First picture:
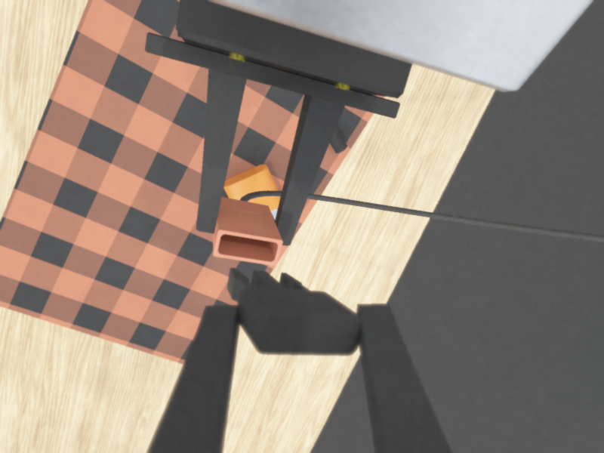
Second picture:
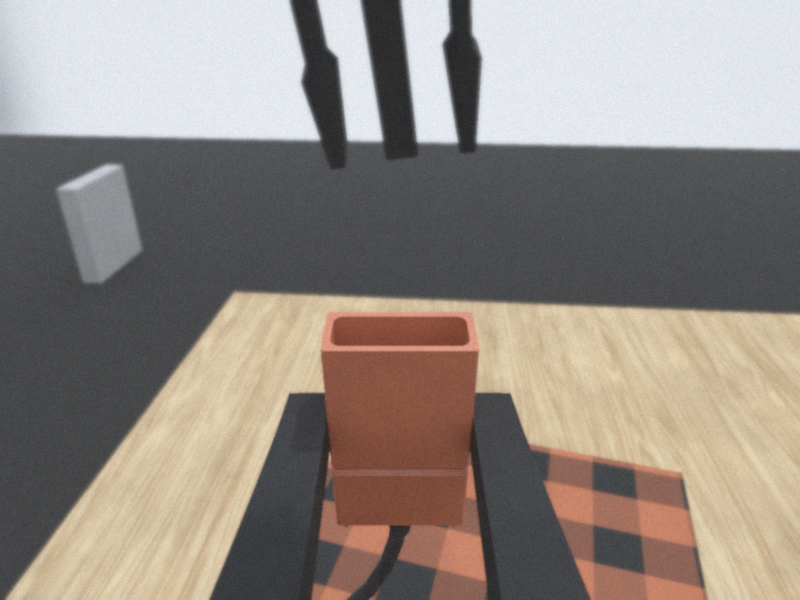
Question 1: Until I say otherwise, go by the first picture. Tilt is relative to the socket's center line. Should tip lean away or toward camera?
toward

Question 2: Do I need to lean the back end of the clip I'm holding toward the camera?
No.

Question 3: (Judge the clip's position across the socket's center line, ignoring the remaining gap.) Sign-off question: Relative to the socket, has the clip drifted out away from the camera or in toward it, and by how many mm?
In toward the camera, 2.4 mm

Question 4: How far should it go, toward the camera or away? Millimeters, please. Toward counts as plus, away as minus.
-2.4 mm

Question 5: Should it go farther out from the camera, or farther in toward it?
Farther out from the camera, 2.4 mm.

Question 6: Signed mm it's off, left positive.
-0.8 mm

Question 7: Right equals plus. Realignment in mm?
-0.8 mm

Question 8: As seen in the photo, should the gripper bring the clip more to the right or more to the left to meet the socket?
It should bring it more to the left.

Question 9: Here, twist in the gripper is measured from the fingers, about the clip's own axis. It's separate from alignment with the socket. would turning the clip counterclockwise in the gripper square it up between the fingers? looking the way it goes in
yes

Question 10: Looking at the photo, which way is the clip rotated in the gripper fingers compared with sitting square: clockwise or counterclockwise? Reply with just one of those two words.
clockwise

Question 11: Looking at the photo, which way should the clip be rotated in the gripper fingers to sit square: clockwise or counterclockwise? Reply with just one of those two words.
counterclockwise

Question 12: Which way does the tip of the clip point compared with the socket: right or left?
Left

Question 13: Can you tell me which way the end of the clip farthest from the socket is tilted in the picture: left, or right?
Right

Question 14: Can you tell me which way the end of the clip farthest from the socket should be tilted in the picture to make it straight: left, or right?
Left
